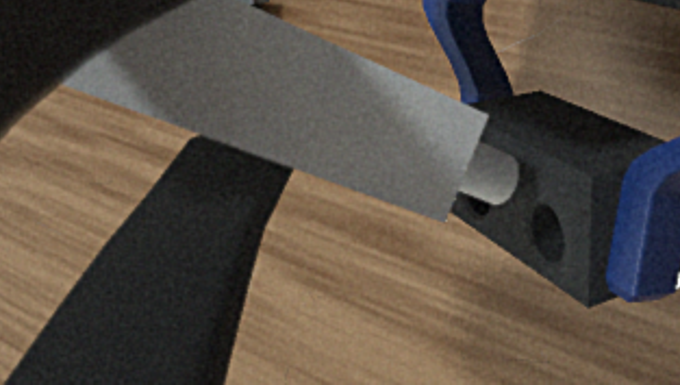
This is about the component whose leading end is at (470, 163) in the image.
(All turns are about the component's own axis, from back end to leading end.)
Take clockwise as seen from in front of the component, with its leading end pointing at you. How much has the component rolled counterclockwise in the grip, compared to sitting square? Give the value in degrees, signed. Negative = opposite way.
-11
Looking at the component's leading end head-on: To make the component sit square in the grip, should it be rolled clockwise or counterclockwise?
counterclockwise
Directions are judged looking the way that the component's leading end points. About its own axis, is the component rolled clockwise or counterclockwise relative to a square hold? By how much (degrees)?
counterclockwise, 11 degrees
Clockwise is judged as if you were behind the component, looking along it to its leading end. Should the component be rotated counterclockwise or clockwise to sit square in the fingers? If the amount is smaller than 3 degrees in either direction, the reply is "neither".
clockwise
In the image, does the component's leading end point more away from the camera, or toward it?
away
